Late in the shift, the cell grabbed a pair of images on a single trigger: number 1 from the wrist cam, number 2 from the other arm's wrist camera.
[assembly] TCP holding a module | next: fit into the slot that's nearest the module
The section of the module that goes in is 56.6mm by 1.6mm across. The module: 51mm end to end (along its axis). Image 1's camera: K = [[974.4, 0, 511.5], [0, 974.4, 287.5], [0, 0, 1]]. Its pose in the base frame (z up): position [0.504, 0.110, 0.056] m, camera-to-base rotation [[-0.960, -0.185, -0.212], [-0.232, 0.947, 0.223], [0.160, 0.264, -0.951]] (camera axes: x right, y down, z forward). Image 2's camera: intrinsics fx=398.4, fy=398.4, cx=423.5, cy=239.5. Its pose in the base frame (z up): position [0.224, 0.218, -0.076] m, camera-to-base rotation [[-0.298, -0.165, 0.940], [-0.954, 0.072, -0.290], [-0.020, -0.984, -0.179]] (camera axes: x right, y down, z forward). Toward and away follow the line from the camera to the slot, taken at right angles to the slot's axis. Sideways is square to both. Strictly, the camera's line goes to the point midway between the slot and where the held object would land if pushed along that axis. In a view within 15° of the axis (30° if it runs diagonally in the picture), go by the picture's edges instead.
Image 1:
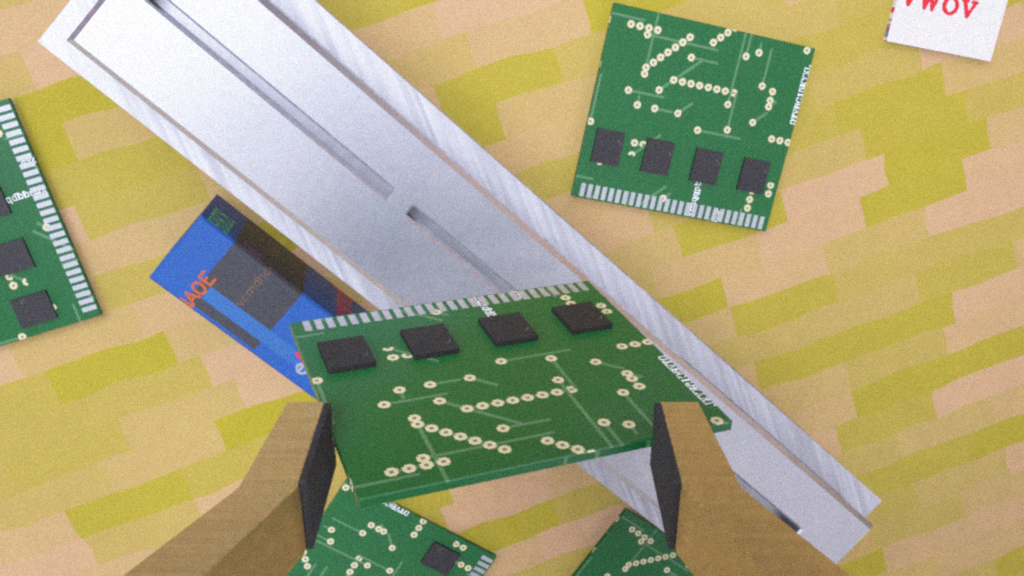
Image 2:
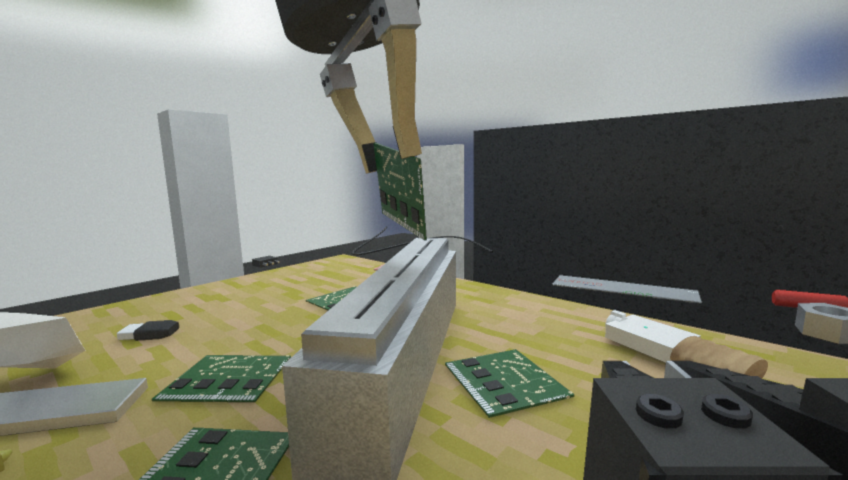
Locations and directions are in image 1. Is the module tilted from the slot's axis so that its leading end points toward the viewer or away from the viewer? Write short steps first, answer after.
If it were straight, the module would be seen about 17° from end-on
It's seen about 32° from end-on
Its tail end leans 32 - 17 = 15° away from the viewer, so its leading end points toward the viewer
Answer: Toward
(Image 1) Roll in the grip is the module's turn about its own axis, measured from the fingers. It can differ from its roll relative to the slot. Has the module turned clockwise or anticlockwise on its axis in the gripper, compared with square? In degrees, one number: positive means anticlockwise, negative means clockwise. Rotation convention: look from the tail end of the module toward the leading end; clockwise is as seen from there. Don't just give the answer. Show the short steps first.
Across its leading end, its midline runs from [294, 325] to [583, 284]
Square in the fingers, that would run from [295, 331] to [583, 279]
So it's rolled about 2° clockwise
Answer: -2
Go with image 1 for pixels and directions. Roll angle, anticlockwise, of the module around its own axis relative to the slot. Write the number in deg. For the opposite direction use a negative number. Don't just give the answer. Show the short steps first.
Across its leading end, its midline runs from [294, 325] to [583, 284]
Matched to the slot, that would run from [332, 220] to [543, 374]
So it's rolled about 43° anticlockwise
Answer: 43
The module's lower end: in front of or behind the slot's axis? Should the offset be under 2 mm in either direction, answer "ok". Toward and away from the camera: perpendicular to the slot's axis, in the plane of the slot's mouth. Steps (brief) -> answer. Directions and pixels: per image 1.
Image 1: leading end at [446, 304], slot at [515, 298]
Image 2: leading end at [402, 225], slot at [407, 265]
Let g be the gap along the axis, d the offset away from image 1's camera, and s the offset to the right in image 1
s ≈ -12.5 mm
In image 1 it looks -5.5 mm out along the axis: 0.32 g + 0.94 d + 0.09 s = -5.5
In image 2 it looks 25.8 mm out along the axis: 0.97 g - 0.19 d - 0.15 s = 25.8
Solving: g = 22.3 mm, d = -12.2 mm
Answer: In front
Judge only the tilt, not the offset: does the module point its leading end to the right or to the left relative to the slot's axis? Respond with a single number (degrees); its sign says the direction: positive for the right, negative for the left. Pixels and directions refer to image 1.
-7
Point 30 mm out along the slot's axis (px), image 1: [542, 344]
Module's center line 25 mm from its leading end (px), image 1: [494, 371]
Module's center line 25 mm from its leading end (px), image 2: [399, 190]
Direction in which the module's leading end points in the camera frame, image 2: [0.07, 0.89, 0.45]
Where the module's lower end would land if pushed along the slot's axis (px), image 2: [403, 259]
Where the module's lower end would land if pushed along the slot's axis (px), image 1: [436, 273]
